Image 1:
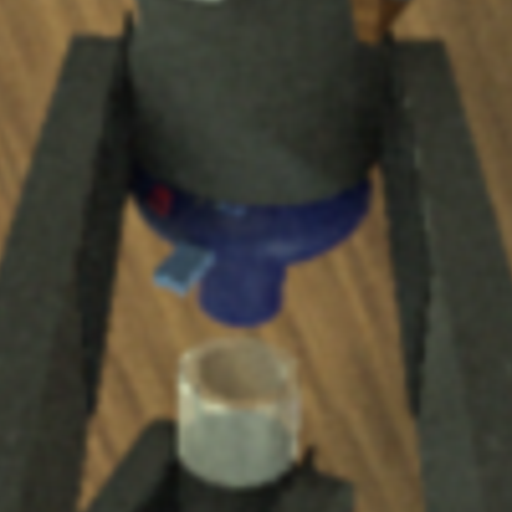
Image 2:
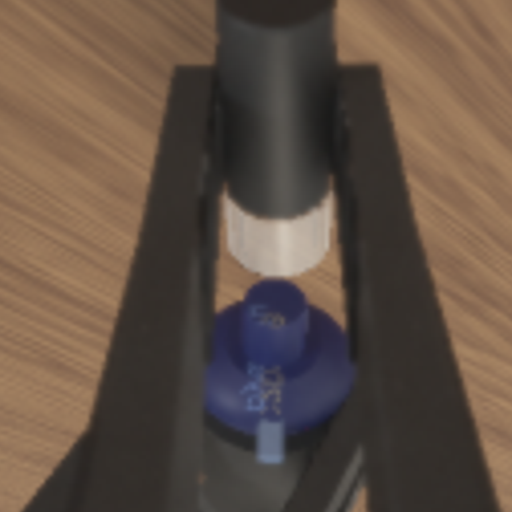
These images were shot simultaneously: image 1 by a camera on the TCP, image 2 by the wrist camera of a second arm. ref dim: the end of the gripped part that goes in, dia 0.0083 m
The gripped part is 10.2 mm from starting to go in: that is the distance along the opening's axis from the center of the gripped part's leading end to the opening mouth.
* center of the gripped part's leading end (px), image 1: (239, 302)
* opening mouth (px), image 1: (240, 371)
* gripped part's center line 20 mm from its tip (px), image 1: (254, 126)
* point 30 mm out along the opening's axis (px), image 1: (248, 117)
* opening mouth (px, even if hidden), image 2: (278, 239)
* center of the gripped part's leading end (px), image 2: (275, 301)
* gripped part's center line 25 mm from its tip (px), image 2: (270, 405)
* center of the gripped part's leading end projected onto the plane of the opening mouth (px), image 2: (274, 250)
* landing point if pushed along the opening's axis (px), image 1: (237, 382)

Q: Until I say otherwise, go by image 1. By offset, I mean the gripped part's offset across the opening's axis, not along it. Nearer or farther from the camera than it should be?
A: nearer

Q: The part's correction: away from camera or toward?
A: Away from the camera.

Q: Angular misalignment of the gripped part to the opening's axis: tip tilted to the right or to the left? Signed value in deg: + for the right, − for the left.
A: -2

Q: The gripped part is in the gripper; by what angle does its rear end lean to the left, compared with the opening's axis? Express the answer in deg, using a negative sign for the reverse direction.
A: -2

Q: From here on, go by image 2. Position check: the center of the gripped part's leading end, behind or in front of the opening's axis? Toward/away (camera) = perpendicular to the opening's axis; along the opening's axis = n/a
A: in front

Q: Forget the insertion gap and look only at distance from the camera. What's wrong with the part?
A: Too close to the camera.
